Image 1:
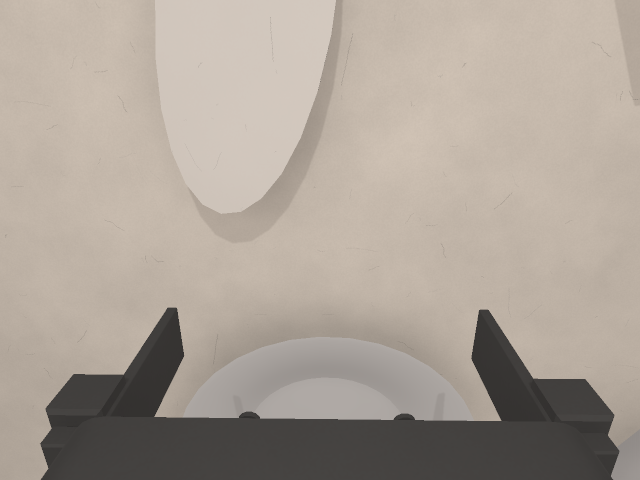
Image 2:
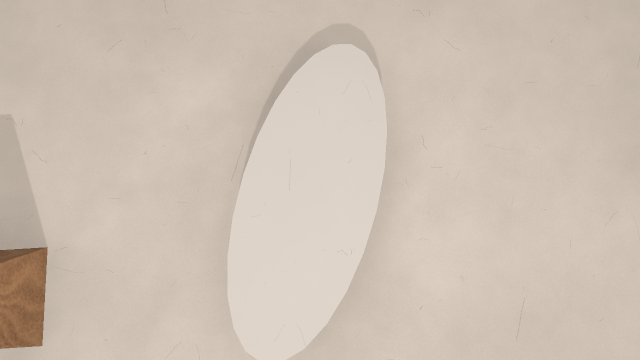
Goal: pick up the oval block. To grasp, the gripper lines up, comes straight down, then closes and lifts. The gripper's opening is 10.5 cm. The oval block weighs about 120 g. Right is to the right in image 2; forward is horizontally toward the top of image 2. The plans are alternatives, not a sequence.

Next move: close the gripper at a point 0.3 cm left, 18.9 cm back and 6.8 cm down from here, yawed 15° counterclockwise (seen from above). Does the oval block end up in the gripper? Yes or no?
No

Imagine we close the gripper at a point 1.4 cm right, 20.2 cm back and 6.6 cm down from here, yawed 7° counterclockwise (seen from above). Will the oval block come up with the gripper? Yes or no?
No

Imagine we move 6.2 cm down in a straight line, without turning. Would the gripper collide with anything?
No.
